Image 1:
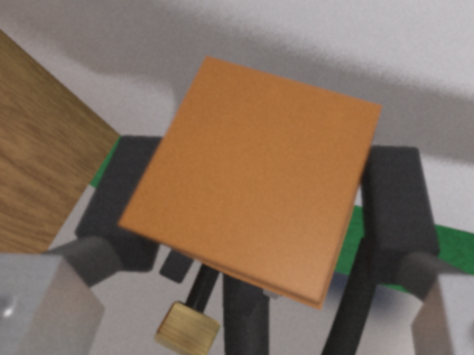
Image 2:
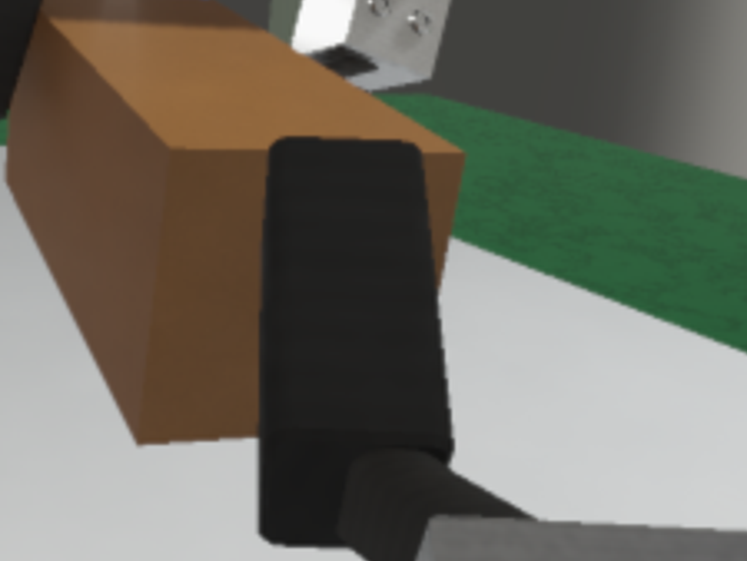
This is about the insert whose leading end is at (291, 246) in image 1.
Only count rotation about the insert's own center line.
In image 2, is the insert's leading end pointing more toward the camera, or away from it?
toward
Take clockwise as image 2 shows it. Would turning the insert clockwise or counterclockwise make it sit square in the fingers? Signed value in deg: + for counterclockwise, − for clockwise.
-17
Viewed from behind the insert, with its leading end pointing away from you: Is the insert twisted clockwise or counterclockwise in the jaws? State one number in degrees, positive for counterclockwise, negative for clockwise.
-17
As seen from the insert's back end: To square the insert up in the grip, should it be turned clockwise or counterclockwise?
counterclockwise
